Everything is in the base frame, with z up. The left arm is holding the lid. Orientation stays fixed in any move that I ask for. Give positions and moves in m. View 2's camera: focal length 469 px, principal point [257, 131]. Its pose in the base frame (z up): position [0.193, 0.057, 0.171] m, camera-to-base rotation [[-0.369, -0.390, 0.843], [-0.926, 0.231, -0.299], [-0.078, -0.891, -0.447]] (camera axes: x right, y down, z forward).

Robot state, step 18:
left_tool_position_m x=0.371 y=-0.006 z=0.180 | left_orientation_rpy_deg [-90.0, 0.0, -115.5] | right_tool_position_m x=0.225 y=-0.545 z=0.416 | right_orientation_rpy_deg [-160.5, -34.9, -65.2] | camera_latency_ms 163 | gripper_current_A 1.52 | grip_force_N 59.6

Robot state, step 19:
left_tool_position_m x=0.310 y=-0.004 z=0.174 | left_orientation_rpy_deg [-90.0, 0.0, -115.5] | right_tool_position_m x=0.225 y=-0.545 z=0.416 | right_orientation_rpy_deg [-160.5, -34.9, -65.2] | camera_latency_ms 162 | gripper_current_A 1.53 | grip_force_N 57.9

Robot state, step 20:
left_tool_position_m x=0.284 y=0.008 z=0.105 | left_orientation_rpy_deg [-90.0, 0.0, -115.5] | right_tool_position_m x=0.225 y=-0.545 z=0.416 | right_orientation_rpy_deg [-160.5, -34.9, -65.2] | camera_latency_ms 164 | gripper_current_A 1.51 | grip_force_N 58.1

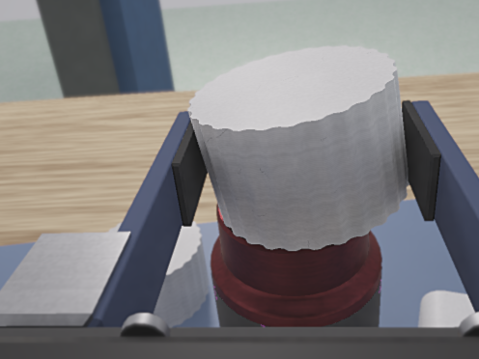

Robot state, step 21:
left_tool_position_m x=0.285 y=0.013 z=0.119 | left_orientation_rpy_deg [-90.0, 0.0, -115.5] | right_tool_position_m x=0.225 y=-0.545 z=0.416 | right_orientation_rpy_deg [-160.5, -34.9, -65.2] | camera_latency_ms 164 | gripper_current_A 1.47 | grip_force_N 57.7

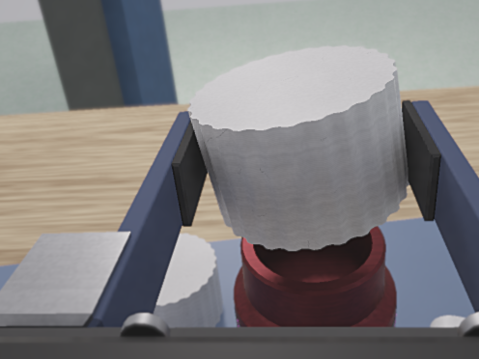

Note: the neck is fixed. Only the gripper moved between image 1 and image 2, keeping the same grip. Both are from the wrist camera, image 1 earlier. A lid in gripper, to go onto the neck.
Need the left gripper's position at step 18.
x=0.371 y=-0.006 z=0.180

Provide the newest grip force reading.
57.7 N

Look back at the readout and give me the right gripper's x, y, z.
x=0.225 y=-0.545 z=0.416
